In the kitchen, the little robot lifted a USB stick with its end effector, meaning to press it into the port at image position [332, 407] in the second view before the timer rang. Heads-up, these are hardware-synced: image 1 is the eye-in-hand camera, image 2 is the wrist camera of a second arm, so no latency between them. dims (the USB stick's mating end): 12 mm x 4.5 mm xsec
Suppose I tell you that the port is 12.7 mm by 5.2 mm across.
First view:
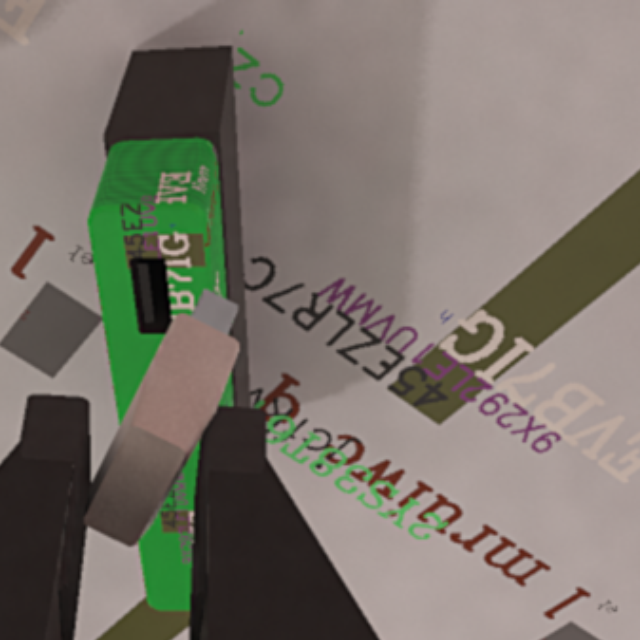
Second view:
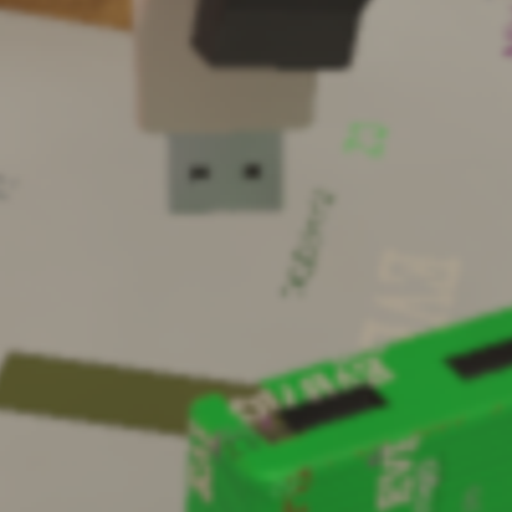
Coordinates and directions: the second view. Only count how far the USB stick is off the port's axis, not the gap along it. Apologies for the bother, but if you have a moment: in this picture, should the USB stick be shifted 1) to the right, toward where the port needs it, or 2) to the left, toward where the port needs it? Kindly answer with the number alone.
1
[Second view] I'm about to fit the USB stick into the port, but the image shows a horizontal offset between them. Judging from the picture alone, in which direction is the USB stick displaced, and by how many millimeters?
Left, 12.8 mm.
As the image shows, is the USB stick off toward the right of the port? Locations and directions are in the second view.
No
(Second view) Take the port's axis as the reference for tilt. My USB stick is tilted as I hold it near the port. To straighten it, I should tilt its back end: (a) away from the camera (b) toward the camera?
a
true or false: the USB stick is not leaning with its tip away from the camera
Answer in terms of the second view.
false
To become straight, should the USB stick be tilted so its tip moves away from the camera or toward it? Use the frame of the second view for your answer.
It should be tilted so its tip moves toward the camera.
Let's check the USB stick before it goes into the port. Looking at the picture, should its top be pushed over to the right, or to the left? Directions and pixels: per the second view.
Right
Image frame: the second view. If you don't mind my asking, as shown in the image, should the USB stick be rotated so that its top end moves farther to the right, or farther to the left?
Its top end should move 1.9° farther to the right.
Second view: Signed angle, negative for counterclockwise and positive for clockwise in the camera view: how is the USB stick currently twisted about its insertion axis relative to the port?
27.5°
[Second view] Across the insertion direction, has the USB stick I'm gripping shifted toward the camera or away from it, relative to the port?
It has shifted away from the camera.
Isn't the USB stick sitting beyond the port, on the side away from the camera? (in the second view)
Yes
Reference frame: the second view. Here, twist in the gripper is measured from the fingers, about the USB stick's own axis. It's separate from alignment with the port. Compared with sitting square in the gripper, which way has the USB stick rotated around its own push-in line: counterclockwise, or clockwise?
It has rotated clockwise, by 20.0 degrees.
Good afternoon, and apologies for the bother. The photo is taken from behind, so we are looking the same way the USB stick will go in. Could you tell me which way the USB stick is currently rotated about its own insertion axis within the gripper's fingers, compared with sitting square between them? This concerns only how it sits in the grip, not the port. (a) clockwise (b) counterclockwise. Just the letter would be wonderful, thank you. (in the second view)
a
